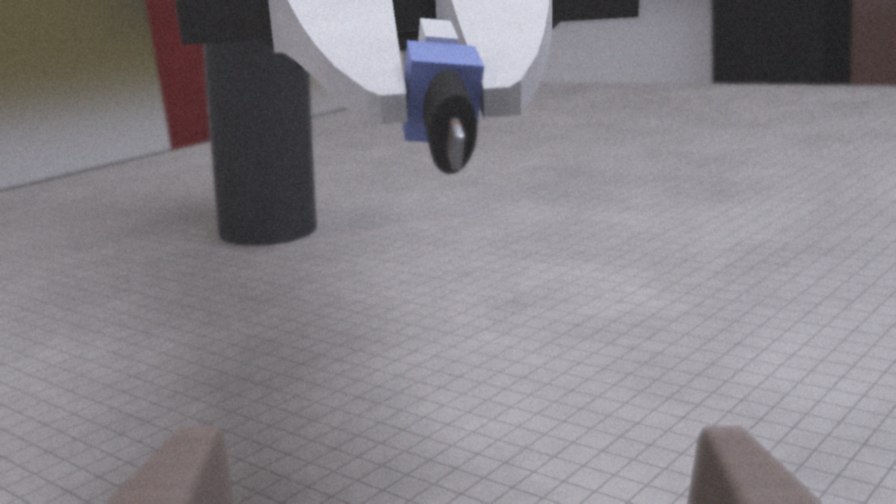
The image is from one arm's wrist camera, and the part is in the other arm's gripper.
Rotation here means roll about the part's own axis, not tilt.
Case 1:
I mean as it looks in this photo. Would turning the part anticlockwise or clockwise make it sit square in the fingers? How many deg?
8.1° anticlockwise

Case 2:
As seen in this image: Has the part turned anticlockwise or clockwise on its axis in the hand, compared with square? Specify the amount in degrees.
8.1° clockwise

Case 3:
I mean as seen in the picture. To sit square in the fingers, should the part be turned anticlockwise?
Yes

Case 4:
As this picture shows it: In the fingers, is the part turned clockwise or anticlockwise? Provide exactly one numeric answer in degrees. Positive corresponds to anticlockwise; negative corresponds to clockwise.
-8.1
